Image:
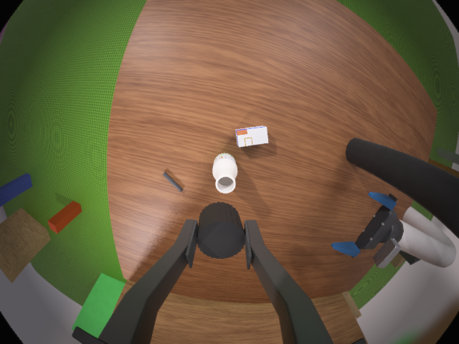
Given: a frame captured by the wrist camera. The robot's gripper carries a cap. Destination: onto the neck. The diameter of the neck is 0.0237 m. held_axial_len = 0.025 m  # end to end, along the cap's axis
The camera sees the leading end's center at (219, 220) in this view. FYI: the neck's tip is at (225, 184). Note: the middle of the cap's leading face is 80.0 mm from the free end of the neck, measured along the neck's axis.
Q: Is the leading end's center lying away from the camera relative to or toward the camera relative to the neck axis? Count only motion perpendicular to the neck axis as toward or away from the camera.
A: Toward
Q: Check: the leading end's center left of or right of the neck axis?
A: Left
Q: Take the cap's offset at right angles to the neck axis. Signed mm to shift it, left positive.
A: -5.9 mm
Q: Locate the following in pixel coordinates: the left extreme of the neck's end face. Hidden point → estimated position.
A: (215, 184)
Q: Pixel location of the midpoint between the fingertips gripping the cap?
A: (221, 227)
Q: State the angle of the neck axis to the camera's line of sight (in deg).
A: 23
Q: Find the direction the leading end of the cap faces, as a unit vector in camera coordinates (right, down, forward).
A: [-0.10, -0.26, 0.96]
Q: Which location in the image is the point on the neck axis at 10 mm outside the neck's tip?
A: (225, 188)
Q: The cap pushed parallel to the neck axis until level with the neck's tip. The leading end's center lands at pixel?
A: (220, 179)
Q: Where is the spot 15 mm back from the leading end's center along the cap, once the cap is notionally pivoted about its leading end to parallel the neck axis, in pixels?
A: (219, 233)
